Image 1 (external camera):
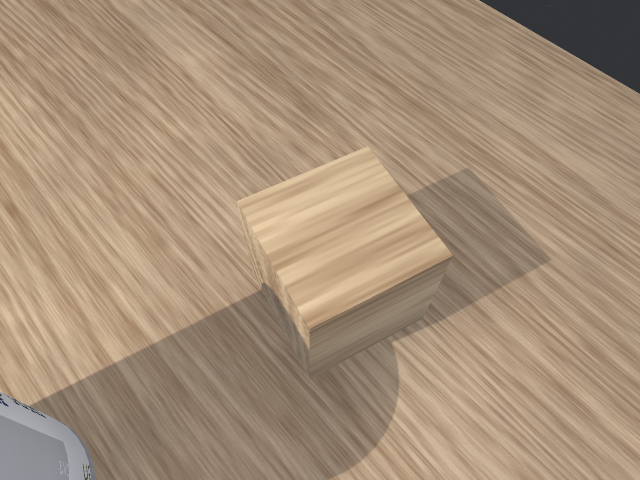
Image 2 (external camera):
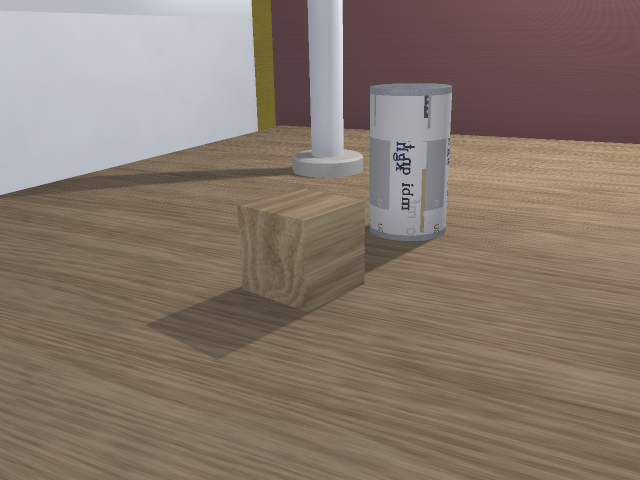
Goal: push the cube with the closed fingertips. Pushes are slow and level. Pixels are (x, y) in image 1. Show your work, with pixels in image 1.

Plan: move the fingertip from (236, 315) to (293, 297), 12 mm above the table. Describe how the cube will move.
Center of mass: (338, 265)
The line of the push goes through the center of mass.
That leaves almost no lever to turn it.
Answer: It slides along with almost no turn.
